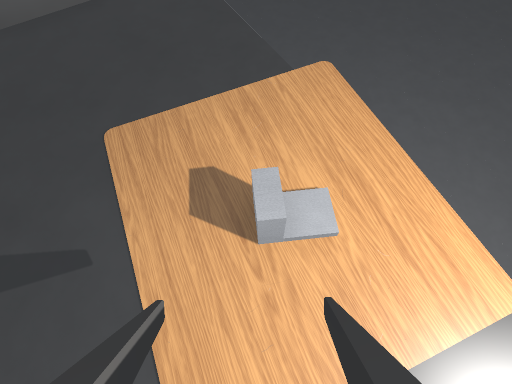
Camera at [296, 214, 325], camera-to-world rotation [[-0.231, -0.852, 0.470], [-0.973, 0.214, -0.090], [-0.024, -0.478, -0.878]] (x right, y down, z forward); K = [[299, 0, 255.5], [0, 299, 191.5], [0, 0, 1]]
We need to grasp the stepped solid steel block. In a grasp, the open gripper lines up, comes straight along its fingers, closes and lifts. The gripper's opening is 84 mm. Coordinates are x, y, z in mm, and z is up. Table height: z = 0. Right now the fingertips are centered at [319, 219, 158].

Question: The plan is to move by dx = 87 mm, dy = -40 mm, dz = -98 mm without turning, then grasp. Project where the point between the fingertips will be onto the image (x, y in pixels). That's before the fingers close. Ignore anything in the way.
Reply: [271, 217]

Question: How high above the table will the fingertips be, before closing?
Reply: 61 mm

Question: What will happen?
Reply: It swings in the fingers, since they grip too far from its center of mass.
